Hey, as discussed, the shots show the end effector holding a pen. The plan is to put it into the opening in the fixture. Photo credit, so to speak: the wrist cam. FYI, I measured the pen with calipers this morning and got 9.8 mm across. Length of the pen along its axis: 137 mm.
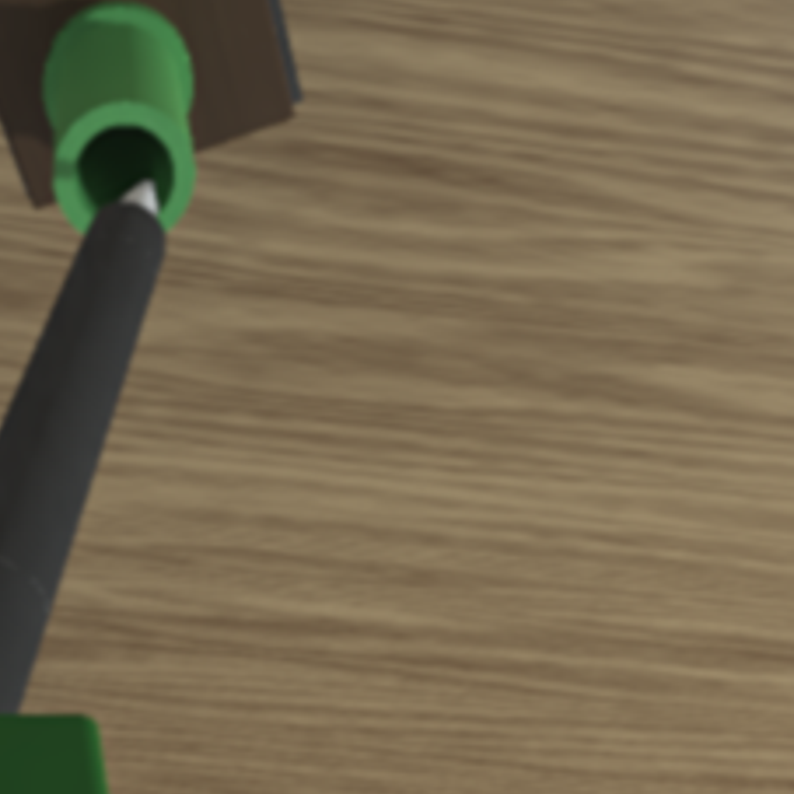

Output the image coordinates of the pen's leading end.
(147,184)
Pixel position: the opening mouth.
(124,177)
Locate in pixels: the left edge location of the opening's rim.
(73,183)
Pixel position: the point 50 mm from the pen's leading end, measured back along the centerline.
(82,357)
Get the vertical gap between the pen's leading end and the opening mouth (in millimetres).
3.1 mm
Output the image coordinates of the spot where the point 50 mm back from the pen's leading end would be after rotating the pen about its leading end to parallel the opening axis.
(166,357)
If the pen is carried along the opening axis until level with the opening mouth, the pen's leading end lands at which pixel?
(146,176)
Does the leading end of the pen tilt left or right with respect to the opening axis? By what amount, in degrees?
Right, 10°
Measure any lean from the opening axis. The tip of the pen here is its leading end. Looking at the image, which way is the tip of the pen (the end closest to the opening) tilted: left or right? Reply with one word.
right
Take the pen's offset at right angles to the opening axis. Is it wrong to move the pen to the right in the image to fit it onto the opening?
Yes
